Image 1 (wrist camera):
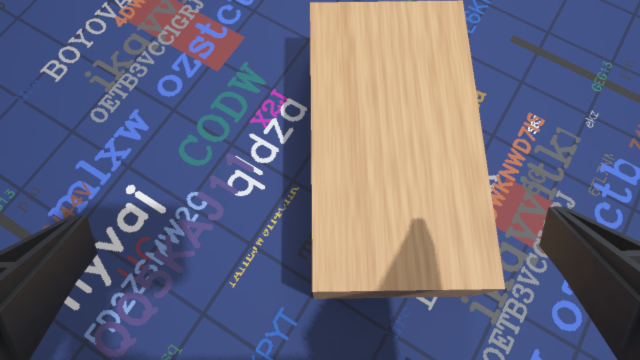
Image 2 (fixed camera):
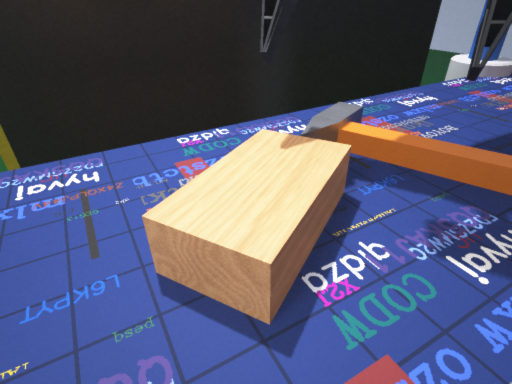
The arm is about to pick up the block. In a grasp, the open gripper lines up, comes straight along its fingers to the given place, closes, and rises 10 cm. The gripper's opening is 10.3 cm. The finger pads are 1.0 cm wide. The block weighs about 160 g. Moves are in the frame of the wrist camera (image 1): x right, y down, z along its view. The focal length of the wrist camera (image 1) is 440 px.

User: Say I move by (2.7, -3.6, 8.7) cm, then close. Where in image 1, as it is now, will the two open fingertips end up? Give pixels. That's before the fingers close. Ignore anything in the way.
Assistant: (262, 123) and (503, 119)

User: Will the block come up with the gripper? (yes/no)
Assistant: yes

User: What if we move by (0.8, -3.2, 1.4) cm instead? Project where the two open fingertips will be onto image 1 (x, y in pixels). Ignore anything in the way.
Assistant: (152, 106) and (545, 99)

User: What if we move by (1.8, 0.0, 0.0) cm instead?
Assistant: (172, 234) and (621, 226)

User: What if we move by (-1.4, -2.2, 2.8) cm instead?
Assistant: (95, 147) and (448, 141)

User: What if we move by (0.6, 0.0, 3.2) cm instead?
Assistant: (166, 221) and (508, 215)
